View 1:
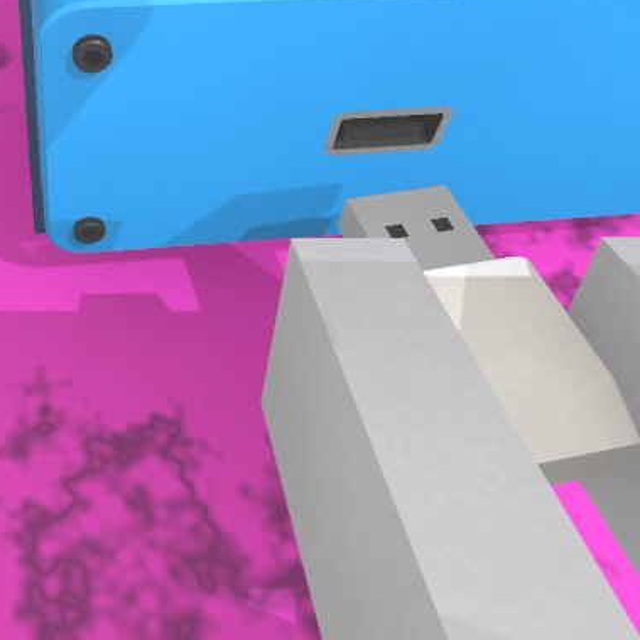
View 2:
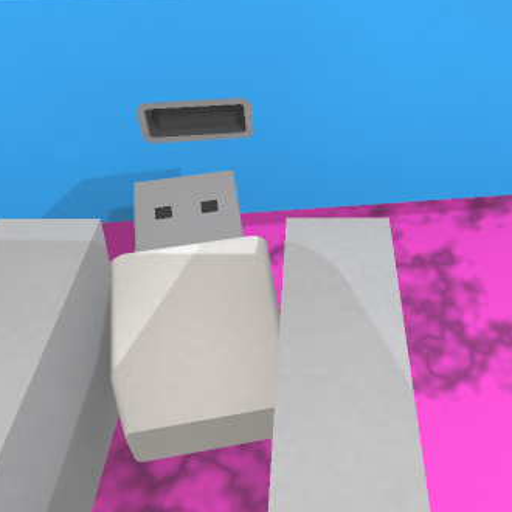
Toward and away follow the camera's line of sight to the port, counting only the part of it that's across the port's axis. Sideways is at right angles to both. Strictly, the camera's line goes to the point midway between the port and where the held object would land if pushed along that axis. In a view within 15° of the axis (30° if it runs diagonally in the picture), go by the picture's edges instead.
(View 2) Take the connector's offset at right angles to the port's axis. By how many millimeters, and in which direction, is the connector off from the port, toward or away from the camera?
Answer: 3.7 mm away from the camera

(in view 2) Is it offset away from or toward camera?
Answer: Away

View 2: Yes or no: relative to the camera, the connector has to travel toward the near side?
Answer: Yes

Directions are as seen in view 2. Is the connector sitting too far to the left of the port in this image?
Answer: Yes

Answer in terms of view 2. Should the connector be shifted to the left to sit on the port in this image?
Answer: No

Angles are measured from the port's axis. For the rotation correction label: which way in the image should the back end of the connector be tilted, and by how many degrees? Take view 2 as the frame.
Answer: Left, 5.3°
